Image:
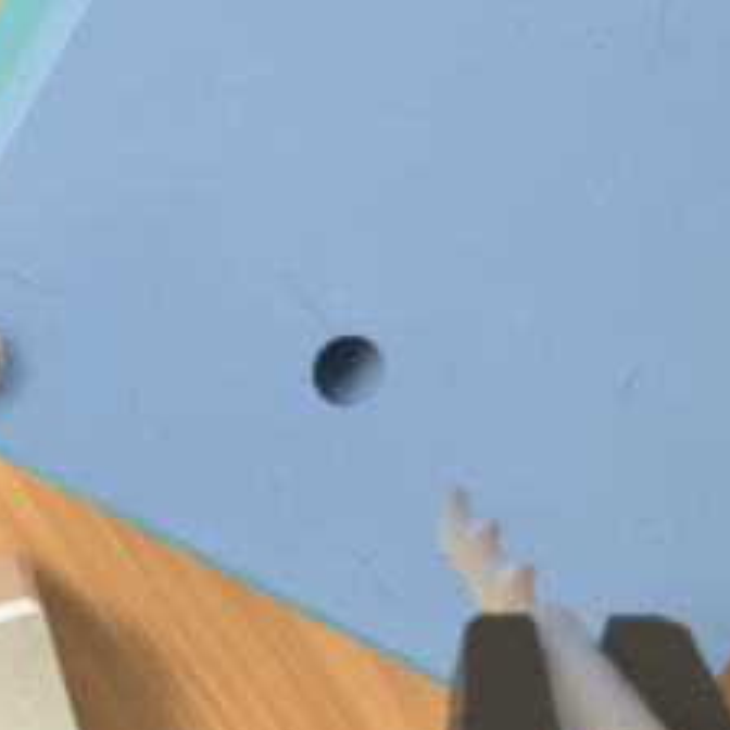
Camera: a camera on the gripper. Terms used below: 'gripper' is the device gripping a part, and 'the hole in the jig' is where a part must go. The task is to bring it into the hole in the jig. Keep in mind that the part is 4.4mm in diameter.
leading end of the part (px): [456, 514]
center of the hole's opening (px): [348, 371]
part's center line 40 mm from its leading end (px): [584, 692]
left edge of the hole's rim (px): [312, 372]
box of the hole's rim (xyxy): [312, 335, 385, 407]
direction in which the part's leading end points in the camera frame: [-0.03, -0.18, 0.98]
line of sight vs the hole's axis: 21°
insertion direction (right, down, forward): [-0.14, -0.25, 0.96]
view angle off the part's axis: 17°
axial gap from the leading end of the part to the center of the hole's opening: 28.8 mm
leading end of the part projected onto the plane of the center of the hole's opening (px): [358, 406]
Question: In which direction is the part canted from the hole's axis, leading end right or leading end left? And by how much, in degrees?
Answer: right, 7°
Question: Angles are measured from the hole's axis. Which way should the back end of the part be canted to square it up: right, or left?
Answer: It should be canted right.
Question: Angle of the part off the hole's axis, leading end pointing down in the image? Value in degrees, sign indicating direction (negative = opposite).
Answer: 4
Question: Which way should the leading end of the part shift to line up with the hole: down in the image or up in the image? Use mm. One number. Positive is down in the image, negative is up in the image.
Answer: -3.1
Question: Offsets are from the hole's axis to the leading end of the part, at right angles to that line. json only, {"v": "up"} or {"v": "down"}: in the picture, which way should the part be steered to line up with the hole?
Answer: {"v": "up"}
